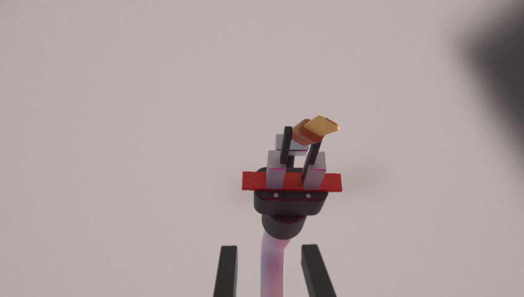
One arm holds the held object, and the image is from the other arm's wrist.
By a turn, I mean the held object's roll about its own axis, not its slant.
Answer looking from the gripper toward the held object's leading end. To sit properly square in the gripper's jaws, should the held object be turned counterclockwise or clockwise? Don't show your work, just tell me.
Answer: clockwise
